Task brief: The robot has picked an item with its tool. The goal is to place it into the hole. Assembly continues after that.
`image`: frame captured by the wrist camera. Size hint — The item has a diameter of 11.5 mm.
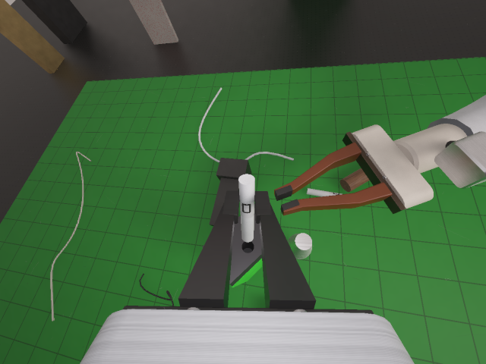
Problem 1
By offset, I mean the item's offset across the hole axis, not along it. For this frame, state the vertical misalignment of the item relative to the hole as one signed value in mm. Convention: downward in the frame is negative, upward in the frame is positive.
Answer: +5 mm

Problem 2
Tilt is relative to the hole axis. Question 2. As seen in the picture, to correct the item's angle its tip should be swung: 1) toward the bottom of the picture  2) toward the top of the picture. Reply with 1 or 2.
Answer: 2

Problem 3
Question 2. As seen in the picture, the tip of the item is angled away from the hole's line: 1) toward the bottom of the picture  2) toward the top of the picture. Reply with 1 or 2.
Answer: 1

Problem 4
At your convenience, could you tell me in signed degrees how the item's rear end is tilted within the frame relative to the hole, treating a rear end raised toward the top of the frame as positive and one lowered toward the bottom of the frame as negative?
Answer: +17°
